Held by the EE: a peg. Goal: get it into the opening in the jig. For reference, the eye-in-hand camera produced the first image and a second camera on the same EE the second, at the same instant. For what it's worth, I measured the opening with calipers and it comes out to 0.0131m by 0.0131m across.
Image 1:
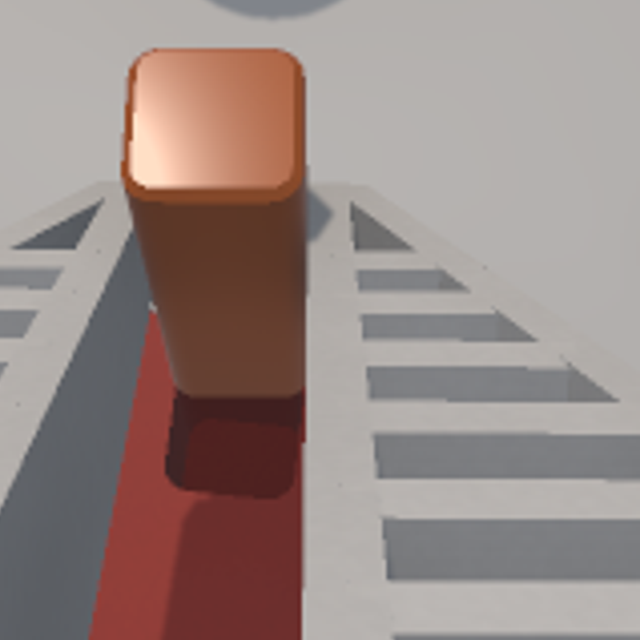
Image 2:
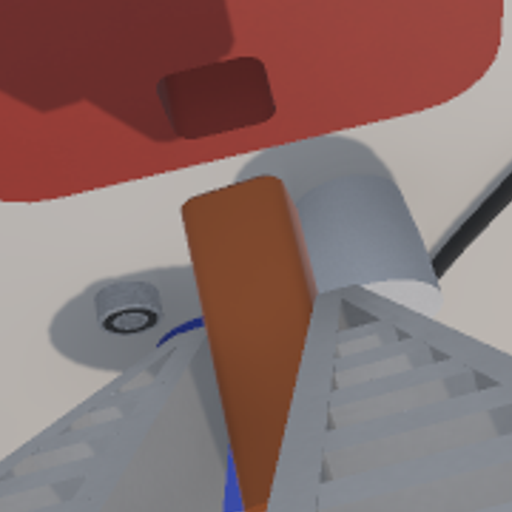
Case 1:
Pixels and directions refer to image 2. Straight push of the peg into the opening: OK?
Not yet. Swing the peg's rear end 3.1° to the near side, pivoting on its tip. Turn it 5.6° clockwise, as seen from its rear end. Shift the peg 6.1 mm to the near side. Then guide it straight in.
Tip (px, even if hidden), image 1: [242, 336]
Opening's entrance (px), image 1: [234, 432]
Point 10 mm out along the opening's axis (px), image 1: [230, 402]
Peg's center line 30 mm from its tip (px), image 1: [221, 180]
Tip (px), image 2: [239, 206]
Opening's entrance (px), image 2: [217, 99]
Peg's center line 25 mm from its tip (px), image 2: [283, 394]
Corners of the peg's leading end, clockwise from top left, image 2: [181, 199], [272, 171], [294, 213], [210, 239]
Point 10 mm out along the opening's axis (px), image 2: [231, 168]
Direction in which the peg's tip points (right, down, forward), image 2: [-0.23, -0.93, 0.30]
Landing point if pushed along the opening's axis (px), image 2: [224, 130]
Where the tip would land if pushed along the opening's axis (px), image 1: [246, 375]
